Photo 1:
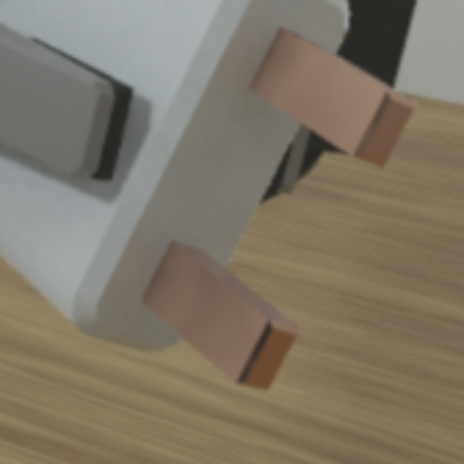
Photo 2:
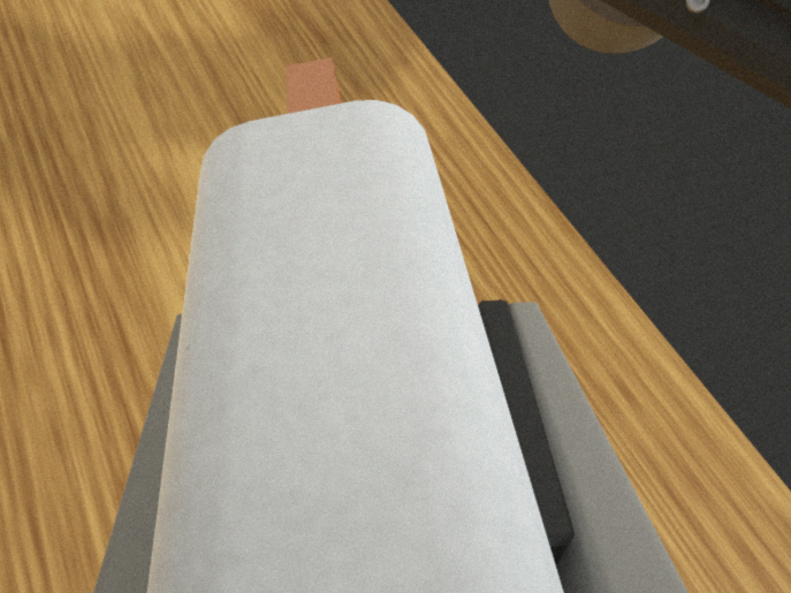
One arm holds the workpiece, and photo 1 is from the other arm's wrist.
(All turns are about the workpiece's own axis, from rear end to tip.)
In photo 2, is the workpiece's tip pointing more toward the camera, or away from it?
away
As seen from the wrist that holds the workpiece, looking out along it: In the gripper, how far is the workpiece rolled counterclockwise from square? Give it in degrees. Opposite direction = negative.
12
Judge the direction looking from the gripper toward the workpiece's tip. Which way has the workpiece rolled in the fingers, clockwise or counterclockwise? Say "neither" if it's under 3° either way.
counterclockwise
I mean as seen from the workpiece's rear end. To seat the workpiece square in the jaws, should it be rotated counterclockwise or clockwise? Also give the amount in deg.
12° clockwise
